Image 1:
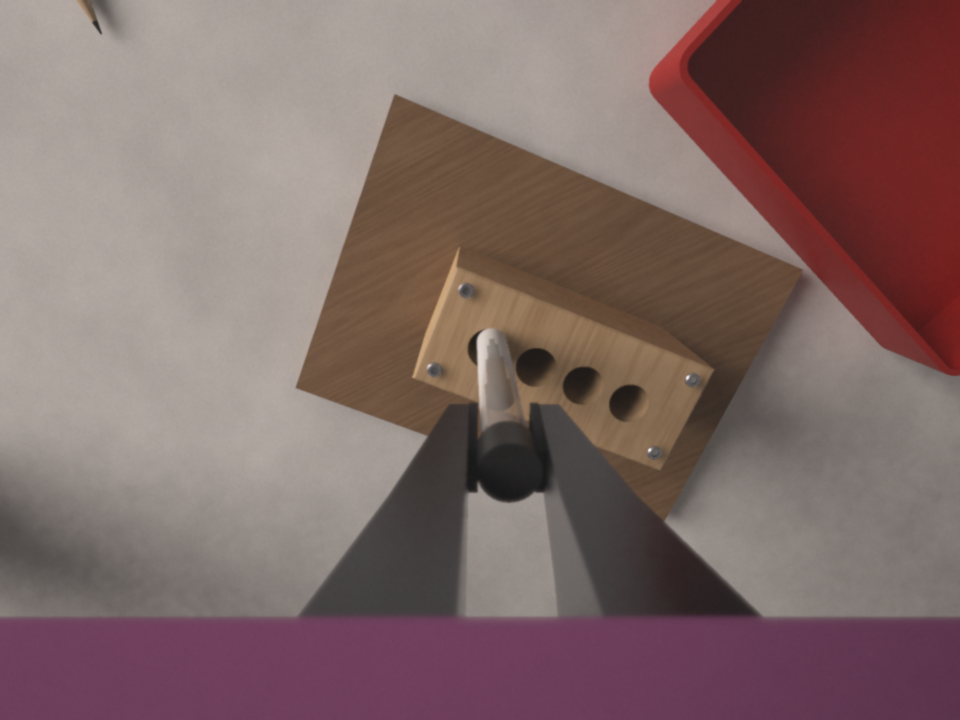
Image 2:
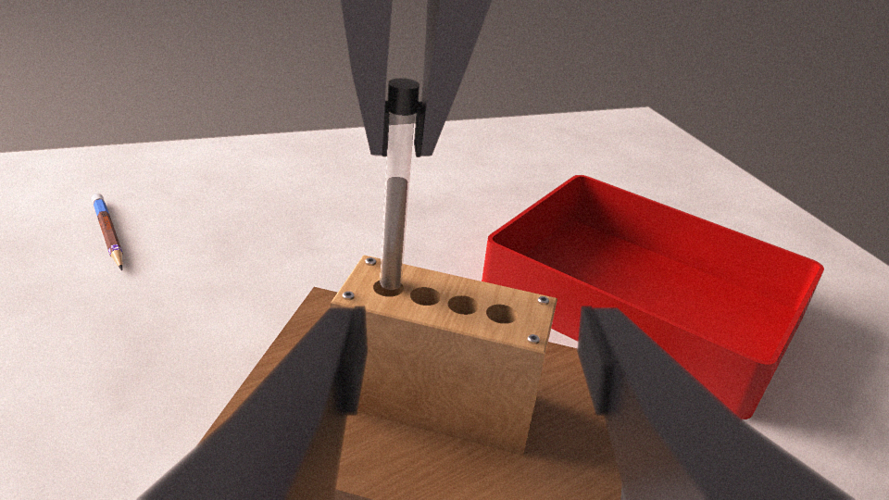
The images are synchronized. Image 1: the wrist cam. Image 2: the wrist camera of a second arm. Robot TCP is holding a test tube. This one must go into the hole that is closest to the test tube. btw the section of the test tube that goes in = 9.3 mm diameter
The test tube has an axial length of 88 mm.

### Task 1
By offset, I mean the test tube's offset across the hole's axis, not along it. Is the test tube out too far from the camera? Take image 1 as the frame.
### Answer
No
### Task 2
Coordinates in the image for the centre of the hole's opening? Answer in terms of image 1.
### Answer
(488, 349)
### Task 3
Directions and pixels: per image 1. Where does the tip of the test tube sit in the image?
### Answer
(491, 342)
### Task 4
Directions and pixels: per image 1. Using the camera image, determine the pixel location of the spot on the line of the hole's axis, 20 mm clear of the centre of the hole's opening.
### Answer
(490, 368)
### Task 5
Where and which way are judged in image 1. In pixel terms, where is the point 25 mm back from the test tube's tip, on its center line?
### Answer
(495, 365)
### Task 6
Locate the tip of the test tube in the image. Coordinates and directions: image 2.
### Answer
(390, 284)
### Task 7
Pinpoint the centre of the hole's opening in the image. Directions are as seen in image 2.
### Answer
(388, 287)
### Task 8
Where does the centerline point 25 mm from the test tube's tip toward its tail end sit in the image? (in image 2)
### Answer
(394, 233)
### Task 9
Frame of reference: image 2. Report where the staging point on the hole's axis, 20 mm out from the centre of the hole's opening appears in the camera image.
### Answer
(390, 247)
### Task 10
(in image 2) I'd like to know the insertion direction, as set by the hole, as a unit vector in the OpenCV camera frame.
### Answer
[-0.09, 0.84, 0.54]
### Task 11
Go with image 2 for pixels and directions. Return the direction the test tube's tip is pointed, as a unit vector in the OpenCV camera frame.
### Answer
[-0.09, 0.84, 0.53]
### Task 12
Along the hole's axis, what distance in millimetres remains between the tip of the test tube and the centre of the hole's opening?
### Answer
0.2 mm
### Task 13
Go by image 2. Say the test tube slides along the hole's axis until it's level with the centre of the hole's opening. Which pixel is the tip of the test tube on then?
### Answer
(390, 284)
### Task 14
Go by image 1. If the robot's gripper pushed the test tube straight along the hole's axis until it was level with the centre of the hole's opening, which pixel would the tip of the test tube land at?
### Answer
(491, 341)
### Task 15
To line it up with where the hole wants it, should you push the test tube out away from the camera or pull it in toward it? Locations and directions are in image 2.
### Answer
Pull in
